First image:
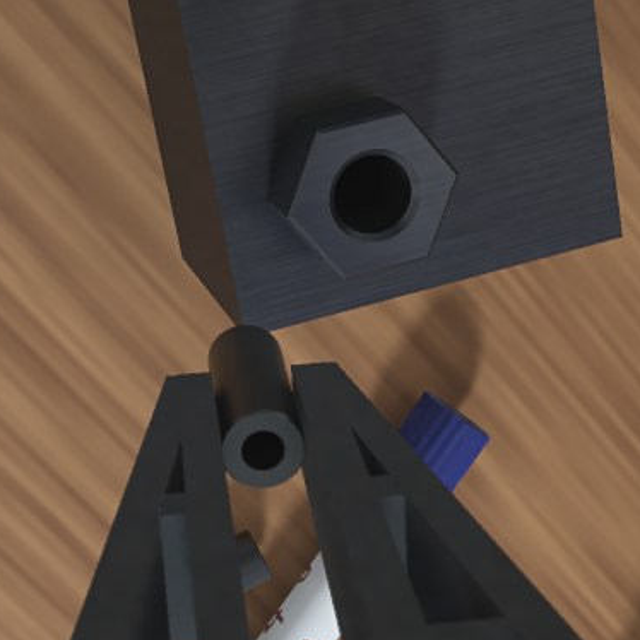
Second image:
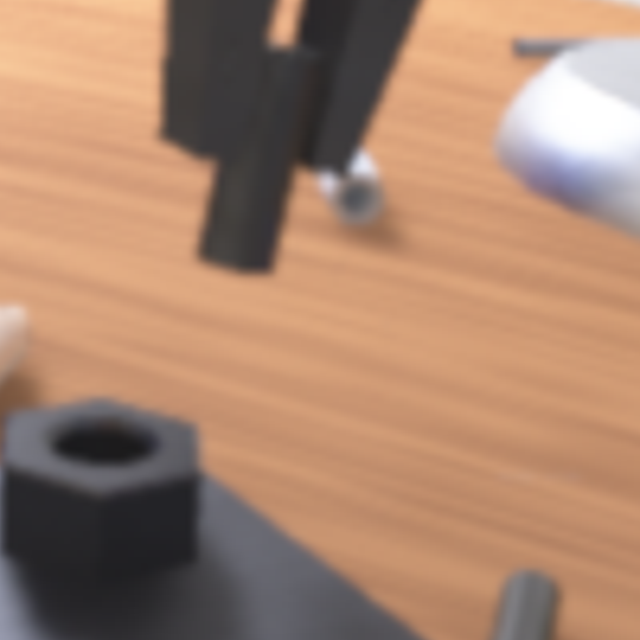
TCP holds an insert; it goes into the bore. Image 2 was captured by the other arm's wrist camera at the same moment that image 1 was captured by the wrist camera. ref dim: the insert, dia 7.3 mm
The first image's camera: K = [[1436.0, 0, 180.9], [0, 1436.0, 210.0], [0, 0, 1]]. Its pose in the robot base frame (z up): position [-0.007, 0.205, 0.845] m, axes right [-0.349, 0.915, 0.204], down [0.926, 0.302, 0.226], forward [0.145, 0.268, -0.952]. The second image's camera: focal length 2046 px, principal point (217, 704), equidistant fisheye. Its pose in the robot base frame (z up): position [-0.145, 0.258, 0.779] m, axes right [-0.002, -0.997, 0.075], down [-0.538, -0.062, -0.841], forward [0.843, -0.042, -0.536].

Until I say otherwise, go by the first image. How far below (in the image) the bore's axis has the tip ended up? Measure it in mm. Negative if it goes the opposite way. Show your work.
Tip at (245, 359), bore at (375, 195)
Gap along the axis ≈ 9.5 mm
Pushed straight in, it lands at (222, 329)
Its miss has a component of 125.5 px toward the bottom of the picture
Scale that way ≈ 9.37 px/mm
Offset = 125.5 / 9.37 = 13.4 mm
Answer: +13.4
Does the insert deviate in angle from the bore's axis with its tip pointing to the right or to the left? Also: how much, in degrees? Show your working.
Tip at (245, 359)
10 mm back along its center line: (253, 402)
If it were straight, that would be at (272, 395)
The difference has a component of 18.3 px to the left
At about 10.78 px/mm, that's 18.3 / 10.78 = 1.7 mm
Its rear end leans asin(1.7 / 10) = 10° that way, so its tip points to the right
Answer: right, 10 degrees
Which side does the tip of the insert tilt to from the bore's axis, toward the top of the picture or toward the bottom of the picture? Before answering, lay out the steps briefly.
Tip at (245, 359)
10 mm back along its center line: (253, 402)
If it were straight, that would be at (272, 395)
The difference has a component of 6.1 px toward the bottom of the picture
At about 10.48 px/mm, that's 6.1 / 10.48 = 0.6 mm
Its rear end leans asin(0.6 / 10) = 3° that way, so its tip points toward the top of the picture
Answer: up
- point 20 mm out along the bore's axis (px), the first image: (449, 244)
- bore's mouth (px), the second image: (101, 440)
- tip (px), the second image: (234, 263)
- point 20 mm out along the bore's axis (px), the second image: (114, 209)
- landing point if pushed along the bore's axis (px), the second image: (226, 361)
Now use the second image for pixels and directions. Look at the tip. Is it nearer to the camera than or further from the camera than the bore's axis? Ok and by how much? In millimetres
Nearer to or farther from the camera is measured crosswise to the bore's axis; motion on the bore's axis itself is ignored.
further, 18.3 mm
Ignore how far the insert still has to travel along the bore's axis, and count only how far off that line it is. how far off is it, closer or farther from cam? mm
farther, 18.3 mm
